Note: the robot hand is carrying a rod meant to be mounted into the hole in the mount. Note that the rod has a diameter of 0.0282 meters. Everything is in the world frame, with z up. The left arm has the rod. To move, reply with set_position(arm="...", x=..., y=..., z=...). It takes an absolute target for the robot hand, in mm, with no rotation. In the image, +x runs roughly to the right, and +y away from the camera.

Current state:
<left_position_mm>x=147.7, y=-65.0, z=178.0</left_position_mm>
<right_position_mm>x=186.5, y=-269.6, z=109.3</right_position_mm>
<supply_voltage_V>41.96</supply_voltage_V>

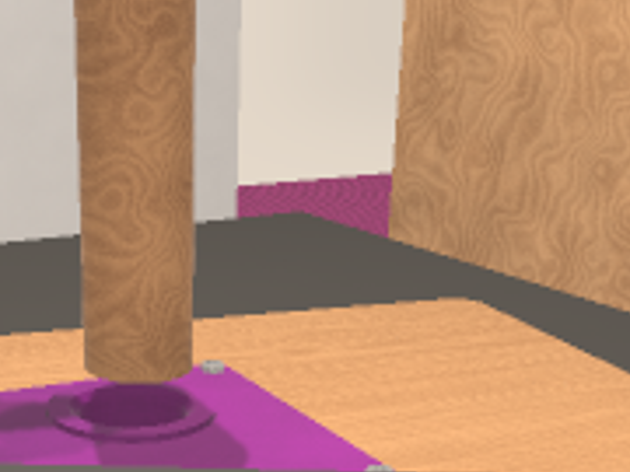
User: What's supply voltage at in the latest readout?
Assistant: 41.96 V

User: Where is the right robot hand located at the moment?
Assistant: x=186.5, y=-269.6, z=109.3

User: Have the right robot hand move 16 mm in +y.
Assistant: set_position(arm="right", x=186.5, y=-253.6, z=109.3)
